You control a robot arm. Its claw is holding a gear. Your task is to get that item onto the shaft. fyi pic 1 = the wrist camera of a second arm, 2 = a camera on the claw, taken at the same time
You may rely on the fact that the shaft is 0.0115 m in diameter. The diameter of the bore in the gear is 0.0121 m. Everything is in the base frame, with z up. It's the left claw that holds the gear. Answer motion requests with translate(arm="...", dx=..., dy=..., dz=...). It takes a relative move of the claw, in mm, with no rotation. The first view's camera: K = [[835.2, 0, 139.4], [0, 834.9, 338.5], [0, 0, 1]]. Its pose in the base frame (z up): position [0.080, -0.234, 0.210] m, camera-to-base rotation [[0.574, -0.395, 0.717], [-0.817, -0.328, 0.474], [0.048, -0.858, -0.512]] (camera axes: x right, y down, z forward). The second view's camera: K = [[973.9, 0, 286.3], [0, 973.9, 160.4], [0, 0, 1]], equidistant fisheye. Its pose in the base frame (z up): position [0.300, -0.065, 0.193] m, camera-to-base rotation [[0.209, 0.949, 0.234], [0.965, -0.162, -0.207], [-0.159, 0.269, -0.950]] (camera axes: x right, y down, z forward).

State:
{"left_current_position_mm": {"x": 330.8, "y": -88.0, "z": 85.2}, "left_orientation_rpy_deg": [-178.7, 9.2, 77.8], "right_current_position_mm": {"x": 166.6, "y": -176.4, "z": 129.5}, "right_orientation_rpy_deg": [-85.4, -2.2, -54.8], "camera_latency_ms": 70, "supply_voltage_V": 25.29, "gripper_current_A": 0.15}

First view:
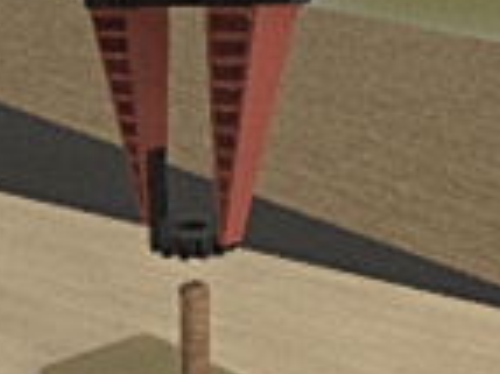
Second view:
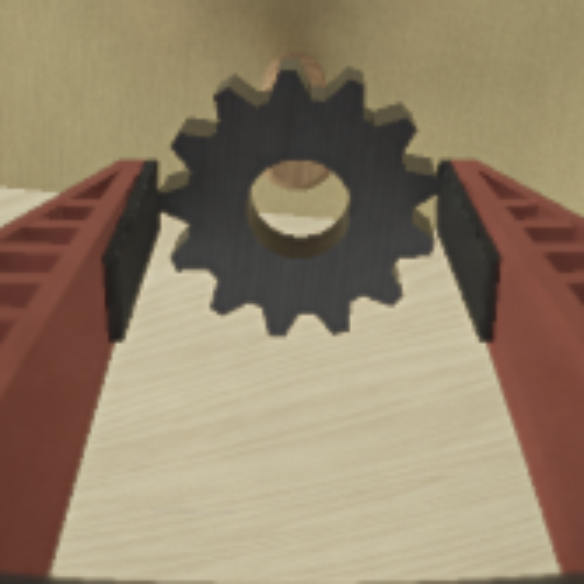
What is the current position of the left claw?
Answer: {"x": 330.8, "y": -88.0, "z": 85.2}
